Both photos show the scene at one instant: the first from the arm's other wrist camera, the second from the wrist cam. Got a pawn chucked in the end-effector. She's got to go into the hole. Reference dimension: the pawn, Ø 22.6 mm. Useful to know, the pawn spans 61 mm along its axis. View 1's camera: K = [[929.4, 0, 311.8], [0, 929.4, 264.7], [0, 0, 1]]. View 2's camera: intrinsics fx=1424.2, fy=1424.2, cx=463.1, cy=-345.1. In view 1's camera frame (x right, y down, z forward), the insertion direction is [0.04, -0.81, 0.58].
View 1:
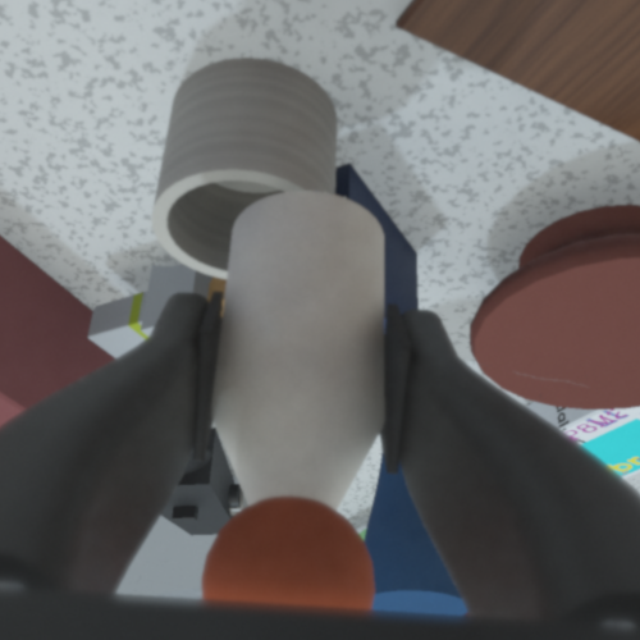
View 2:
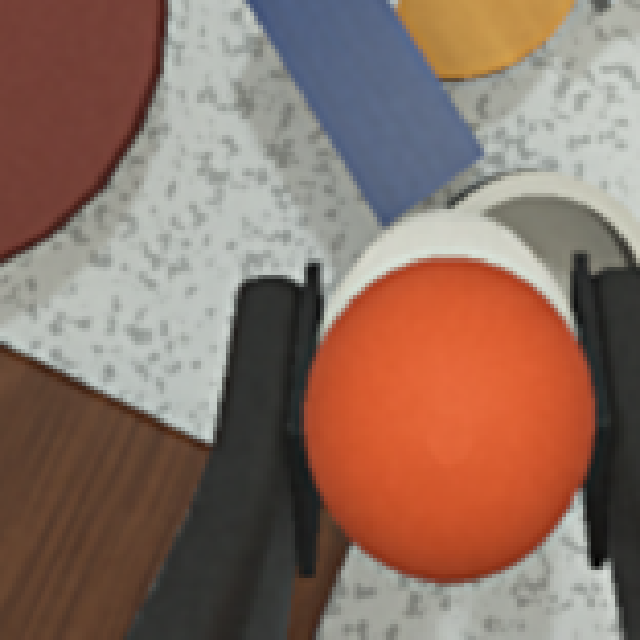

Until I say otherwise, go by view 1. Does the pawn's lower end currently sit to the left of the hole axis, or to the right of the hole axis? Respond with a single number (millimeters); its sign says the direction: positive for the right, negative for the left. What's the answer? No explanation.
9.9
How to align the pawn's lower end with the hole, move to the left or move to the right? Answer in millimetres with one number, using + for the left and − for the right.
9.9
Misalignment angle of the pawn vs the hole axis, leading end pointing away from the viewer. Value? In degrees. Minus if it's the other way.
0.0
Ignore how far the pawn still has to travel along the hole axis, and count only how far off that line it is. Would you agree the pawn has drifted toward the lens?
Yes
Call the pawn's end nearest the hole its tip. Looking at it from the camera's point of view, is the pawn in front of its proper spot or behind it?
front
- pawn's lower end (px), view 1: (308, 237)
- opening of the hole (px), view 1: (242, 230)
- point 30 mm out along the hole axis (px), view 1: (222, 410)
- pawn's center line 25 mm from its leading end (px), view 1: (299, 386)
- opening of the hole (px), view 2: (541, 309)
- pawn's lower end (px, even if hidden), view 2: (447, 325)
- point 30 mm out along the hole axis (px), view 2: (564, 347)
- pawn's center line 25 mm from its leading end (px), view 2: (448, 359)
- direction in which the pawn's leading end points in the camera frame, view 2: [-0.01, 0.33, 0.95]
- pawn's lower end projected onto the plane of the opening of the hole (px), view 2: (447, 324)
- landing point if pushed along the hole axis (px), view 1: (308, 230)
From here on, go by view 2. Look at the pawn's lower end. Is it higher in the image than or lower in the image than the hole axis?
lower
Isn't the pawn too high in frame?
No
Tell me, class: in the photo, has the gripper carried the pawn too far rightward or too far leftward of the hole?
It has carried it too far leftward.
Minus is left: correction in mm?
9.9 mm
